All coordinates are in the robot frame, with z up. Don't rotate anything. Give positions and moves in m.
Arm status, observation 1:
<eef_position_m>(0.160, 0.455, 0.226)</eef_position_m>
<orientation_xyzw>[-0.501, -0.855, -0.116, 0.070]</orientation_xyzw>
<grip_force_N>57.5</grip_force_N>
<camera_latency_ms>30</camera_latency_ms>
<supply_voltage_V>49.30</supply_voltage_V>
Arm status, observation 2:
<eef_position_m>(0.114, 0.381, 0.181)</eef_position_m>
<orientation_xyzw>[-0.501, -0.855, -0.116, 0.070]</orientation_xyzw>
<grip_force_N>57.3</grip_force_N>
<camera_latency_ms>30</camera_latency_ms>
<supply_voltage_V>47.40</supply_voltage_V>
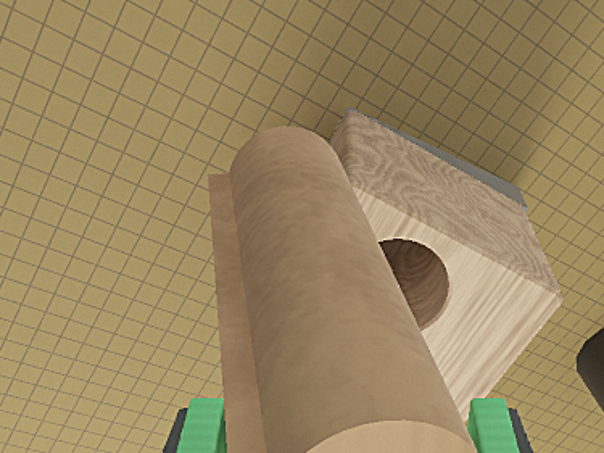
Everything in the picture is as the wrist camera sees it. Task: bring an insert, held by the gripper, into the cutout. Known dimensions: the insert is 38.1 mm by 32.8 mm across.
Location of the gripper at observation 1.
(0.160, 0.455, 0.226)
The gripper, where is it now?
(0.114, 0.381, 0.181)
